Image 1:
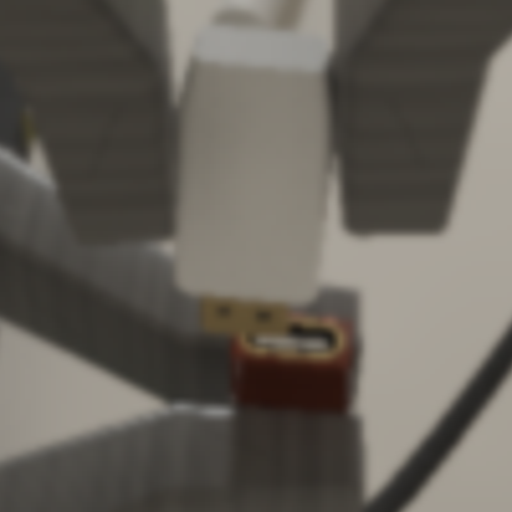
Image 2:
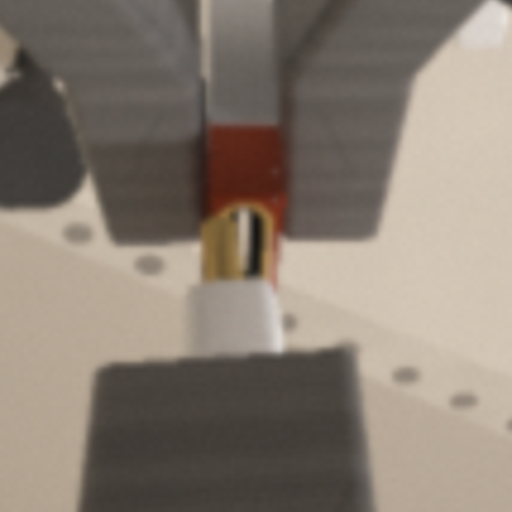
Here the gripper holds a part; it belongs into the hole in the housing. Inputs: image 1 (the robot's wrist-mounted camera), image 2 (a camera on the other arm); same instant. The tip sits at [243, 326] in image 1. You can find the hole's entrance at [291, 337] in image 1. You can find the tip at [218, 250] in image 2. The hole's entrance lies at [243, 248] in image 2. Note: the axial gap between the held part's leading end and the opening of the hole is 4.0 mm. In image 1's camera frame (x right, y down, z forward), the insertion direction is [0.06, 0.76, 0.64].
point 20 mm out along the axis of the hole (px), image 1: [289, 199]
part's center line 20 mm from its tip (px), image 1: [253, 168]
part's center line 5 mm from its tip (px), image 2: [225, 309]
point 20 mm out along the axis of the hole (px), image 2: [250, 487]
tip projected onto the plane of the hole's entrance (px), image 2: [218, 209]
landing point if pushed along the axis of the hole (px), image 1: [245, 352]
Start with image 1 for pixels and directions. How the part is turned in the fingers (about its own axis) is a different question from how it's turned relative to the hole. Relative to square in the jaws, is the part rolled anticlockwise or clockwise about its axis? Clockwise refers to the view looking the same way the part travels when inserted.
clockwise
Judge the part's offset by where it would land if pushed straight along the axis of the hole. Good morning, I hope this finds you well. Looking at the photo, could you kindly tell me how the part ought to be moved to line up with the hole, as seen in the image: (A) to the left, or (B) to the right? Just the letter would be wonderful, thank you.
B
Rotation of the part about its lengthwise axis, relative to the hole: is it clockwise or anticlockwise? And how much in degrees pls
1 deg anticlockwise
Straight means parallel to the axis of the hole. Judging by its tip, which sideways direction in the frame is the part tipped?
Left
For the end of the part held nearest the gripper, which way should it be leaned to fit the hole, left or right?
left
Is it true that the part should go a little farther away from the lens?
Yes
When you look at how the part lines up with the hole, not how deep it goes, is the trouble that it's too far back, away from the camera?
No
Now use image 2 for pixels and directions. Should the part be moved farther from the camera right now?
Yes
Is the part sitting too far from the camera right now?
No
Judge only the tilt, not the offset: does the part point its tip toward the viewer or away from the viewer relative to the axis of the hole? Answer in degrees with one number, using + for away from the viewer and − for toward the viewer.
-4
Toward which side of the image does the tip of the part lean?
Left
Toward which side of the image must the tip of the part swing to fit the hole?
Right
